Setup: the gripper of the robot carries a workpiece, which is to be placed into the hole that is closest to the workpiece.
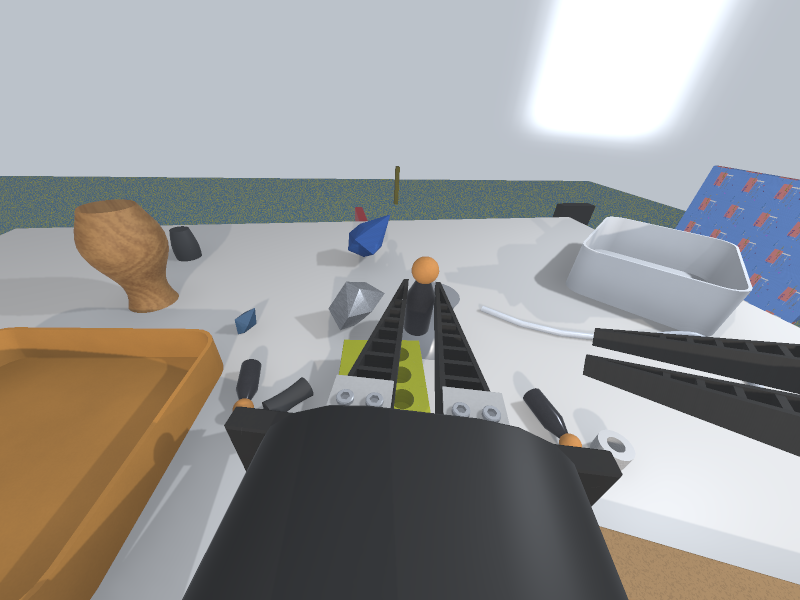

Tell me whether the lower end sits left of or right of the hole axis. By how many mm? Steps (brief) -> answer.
Lower end at (416, 326), hole at (402, 398)
Gap along the axis ≈ 53.2 mm
Pushed straight in, it lands at (408, 392)
Its miss has a component of 5.5 px right
Scale that way ≈ 1.62 px/mm
Offset = 5.5 / 1.62 = 3.4 mm
Final answer: 3.4 mm right
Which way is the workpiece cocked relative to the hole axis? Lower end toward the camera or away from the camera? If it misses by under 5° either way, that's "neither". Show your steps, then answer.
Lower end at (416, 326)
30 mm back along its center line: (423, 283)
If it were straight, that would be at (422, 276)
The difference has a component of 5.6 px toward the camera
At about 1.08 px/mm, that's 5.6 / 1.08 = 5.2 mm
Its top leans asin(5.2 / 30) = 10° that way, so its lower end points away from the camera
Final answer: away
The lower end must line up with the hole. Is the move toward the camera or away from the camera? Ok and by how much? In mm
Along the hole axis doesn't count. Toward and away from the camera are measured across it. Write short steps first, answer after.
Lower end at (416, 326), hole at (402, 398)
Gap along the axis ≈ 53.2 mm
Pushed straight in, it lands at (408, 392)
Its miss has a component of 6.9 px away from the camera
Scale that way ≈ 1.33 px/mm
Offset = 6.9 / 1.33 = 5.2 mm
Final answer: 5.2 mm toward
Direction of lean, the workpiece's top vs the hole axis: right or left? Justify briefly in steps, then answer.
Lower end at (416, 326)
30 mm back along its center line: (423, 283)
If it were straight, that would be at (422, 276)
The difference has a component of 1.8 px right
At about 2.19 px/mm, that's 1.8 / 2.19 = 0.8 mm
Its top leans asin(0.8 / 30) = 2° that way, so its lower end points left
Final answer: right
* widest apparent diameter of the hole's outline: 24 px
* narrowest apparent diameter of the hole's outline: 20 px
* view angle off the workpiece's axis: 41°
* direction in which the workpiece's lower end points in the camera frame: [-0.06, 0.71, 0.70]
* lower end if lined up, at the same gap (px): (408, 332)
